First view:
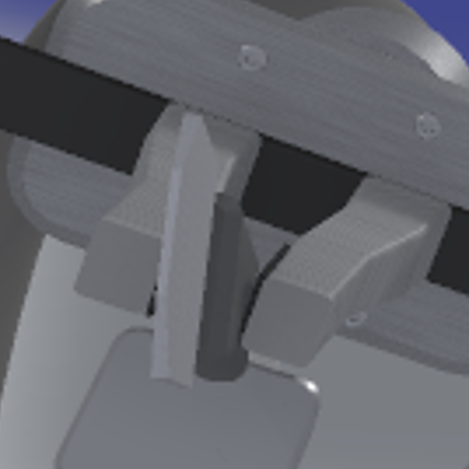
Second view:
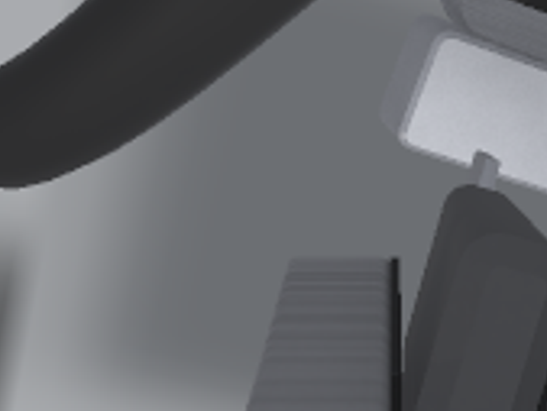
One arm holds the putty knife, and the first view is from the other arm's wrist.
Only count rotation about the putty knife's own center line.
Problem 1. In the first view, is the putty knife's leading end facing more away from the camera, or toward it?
toward
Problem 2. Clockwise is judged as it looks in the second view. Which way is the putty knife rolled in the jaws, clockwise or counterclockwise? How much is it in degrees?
clockwise, 15.7°
